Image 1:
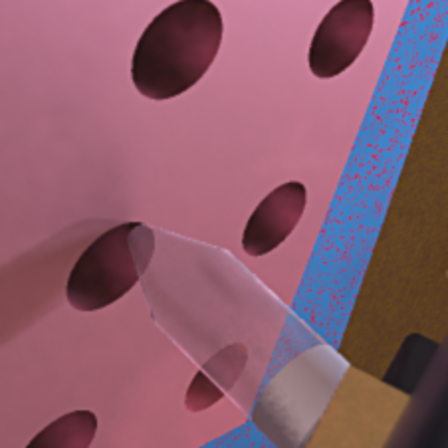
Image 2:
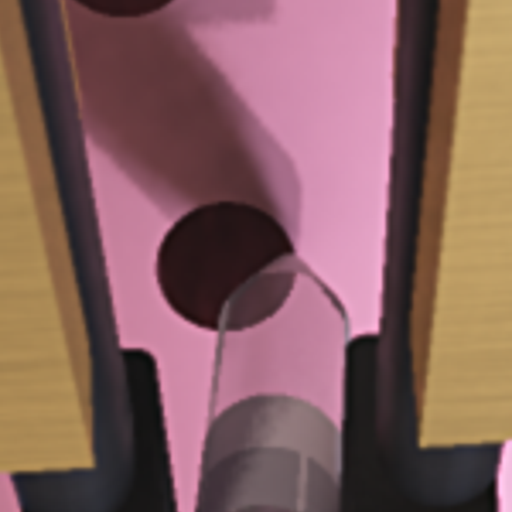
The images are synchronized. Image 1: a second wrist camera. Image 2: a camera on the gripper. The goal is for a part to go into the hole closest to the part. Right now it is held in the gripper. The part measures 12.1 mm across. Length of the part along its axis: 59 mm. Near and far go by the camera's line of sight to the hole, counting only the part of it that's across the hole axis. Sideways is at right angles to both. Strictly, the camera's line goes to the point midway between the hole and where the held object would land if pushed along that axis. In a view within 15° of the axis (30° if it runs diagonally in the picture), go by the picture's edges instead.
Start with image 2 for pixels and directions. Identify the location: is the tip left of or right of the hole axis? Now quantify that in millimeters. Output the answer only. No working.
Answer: right, 6.0 mm
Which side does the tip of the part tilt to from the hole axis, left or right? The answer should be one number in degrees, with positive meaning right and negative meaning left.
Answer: 5
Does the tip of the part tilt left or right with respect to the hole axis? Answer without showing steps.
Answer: right
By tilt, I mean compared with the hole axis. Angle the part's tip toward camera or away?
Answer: toward
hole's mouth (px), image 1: [112, 266]
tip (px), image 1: [137, 234]
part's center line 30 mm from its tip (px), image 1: [298, 389]
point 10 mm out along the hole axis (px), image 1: [166, 309]
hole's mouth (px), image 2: [226, 268]
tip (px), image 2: [290, 268]
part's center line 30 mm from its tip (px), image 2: [273, 462]
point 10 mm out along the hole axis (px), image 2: [229, 331]
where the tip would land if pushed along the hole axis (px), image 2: [289, 258]
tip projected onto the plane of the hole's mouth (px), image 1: [128, 226]
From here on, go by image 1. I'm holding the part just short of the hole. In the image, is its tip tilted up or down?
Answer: Up
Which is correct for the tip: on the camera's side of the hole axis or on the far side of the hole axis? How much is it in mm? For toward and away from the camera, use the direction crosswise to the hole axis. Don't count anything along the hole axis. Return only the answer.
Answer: camera's side, 3.3 mm
